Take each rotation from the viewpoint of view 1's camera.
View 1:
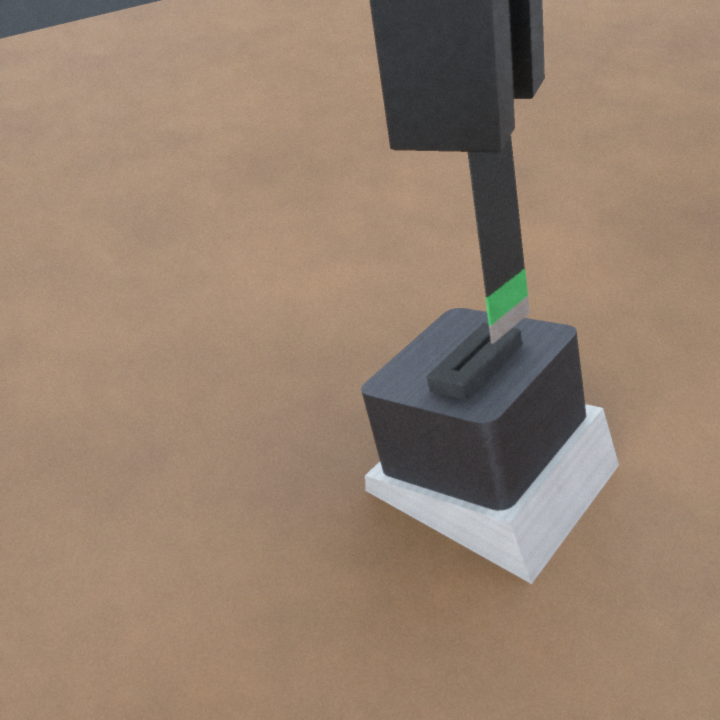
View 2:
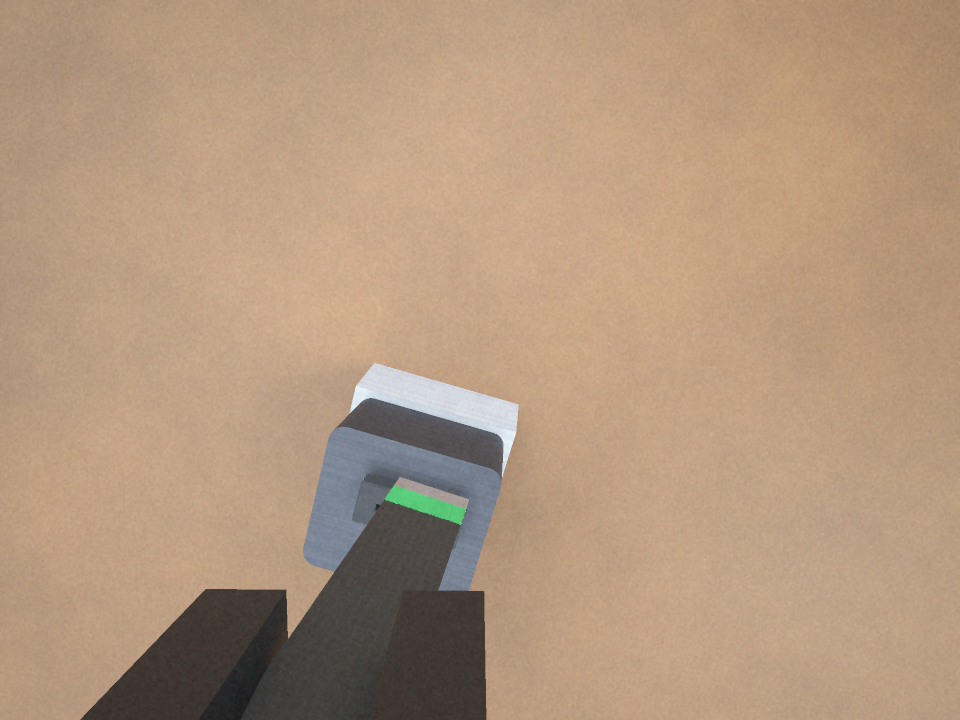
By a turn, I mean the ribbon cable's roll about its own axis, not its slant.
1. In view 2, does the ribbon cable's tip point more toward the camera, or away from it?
Away

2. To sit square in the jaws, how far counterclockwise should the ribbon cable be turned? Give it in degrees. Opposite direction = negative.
15
